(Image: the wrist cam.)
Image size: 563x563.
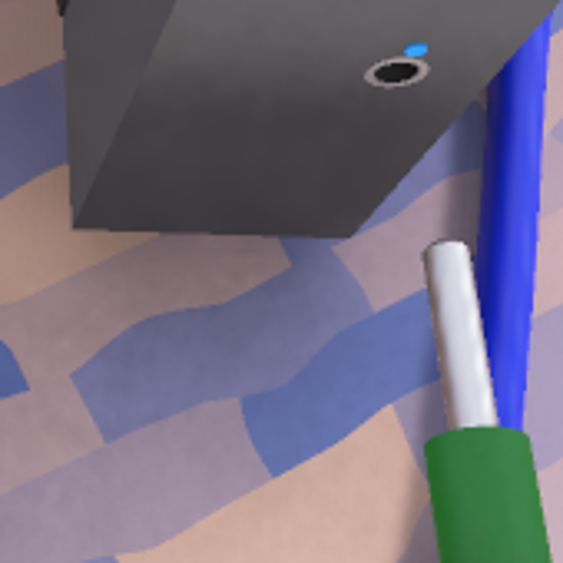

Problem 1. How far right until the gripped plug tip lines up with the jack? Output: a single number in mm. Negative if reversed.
-1.9

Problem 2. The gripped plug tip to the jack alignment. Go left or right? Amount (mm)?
1.9 mm left

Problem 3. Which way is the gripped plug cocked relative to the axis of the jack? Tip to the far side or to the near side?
Far side

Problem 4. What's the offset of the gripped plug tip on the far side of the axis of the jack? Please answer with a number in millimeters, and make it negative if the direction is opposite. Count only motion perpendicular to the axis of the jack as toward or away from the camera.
-1.1

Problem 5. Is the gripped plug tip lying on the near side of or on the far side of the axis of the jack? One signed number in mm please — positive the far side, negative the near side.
-1.1

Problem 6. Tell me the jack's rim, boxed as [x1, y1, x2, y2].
[373, 61, 419, 82]

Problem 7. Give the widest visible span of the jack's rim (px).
46

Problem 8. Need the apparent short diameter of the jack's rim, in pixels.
20

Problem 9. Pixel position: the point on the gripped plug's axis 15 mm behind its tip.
[470, 409]

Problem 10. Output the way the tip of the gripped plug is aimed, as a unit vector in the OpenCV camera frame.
[0.01, -0.84, 0.54]

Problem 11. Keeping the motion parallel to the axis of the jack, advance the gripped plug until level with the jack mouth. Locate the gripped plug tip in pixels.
[416, 64]
